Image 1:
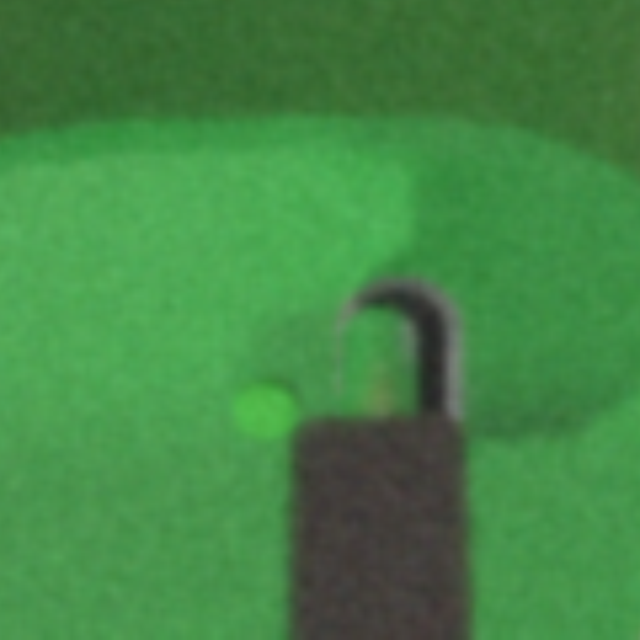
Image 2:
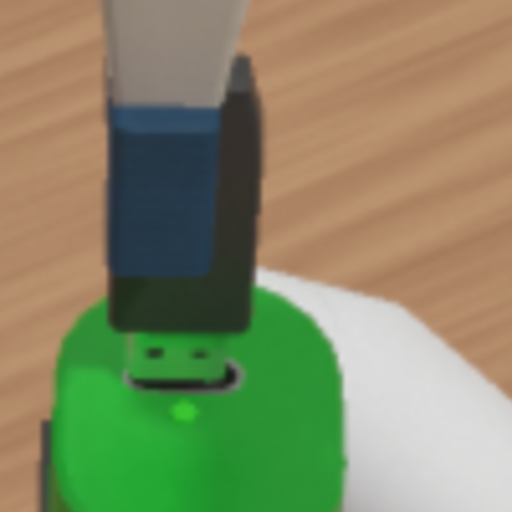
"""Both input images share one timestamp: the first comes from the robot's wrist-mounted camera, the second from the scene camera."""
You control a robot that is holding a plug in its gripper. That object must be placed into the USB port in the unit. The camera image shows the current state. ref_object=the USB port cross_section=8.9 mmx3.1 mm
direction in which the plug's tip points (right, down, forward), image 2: [-0.06, 0.71, 0.70]
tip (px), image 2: (175, 370)
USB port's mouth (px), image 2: (182, 375)

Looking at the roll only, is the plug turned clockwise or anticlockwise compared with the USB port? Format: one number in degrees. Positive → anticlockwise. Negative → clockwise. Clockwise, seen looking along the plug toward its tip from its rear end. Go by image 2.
0.0
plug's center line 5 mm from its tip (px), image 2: (177, 328)

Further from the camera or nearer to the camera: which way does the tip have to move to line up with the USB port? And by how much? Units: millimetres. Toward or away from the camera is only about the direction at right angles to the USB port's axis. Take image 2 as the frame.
0.8 mm further
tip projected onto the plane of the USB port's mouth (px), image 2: (174, 381)
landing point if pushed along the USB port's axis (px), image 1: (377, 385)
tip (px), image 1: (377, 411)
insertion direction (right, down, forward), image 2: [-0.06, 0.71, 0.70]

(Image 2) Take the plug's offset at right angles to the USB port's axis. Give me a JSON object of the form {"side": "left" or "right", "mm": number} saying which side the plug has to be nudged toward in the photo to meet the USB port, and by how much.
{"side": "right", "mm": 0.7}

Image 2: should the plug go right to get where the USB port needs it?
yes
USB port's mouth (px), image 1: (399, 402)

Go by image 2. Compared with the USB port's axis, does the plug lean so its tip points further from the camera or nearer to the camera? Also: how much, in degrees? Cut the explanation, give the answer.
0.0 degrees
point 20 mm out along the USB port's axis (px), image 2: (193, 203)

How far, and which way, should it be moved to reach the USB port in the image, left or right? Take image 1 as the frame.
0.7 mm right
